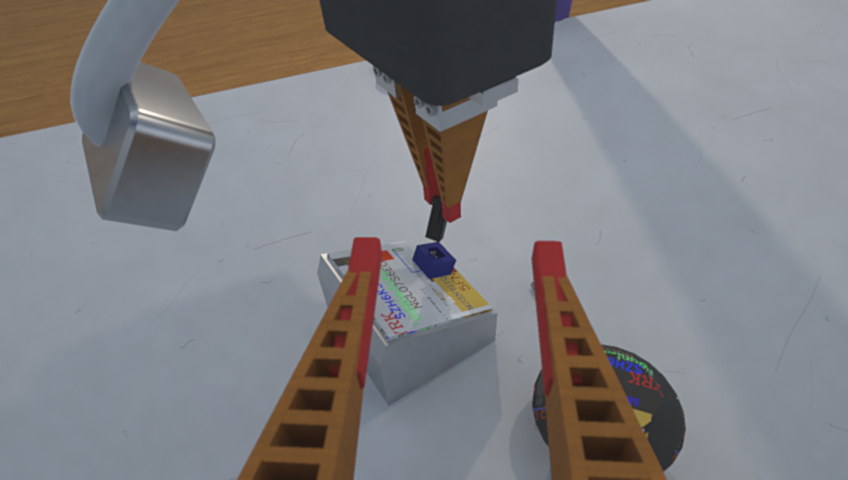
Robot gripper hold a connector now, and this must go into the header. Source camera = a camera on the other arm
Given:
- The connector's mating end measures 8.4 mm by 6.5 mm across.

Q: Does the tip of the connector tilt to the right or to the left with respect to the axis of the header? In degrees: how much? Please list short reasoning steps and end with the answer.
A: Tip at x=434, y=237
10 mm back along its center line: x=438, y=221
If it were straight, that would be at x=439, y=222
The difference has a component of 1.7 px to the left
At about 1.93 px/mm, that's 1.7 / 1.93 = 0.9 mm
Its back end leans asin(0.9 / 10) = 5° that way, so its tip points to the right
=> right, 5°
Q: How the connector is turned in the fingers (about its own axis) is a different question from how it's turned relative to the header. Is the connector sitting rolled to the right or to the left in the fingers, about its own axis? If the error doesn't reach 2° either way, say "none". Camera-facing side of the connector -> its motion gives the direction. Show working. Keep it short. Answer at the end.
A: Across its tip, its midline runs from x=426, y=235 to x=441, y=240
Square in the fingers, that would run from x=429, y=234 to x=438, y=241
So it's rolled about 31° to the right
=> right
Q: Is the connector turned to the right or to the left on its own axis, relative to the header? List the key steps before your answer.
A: Across its tip, its midline runs from x=426, y=235 to x=441, y=240
Matched to the header, that would run from x=429, y=234 to x=438, y=241
So it's rolled about 31° to the right
=> right
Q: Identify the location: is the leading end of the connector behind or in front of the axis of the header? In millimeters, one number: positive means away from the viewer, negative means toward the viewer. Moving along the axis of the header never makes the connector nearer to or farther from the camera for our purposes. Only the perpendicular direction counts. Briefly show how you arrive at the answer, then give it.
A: Tip at x=434, y=237, header at x=436, y=252
Gap along the axis ≈ 7.2 mm
Pushed straight in, it lands at x=430, y=248
Its miss has a component of 1.5 px away from the viewer
Scale that way ≈ 1.02 px/mm
Offset = 1.5 / 1.02 = 1.5 mm
=> +1.5
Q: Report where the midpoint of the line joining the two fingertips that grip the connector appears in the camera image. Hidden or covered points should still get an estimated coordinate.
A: x=442, y=208
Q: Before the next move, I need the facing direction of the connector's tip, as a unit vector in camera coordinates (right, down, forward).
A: [-0.19, 0.87, 0.46]
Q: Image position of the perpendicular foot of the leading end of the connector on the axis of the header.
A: x=440, y=241
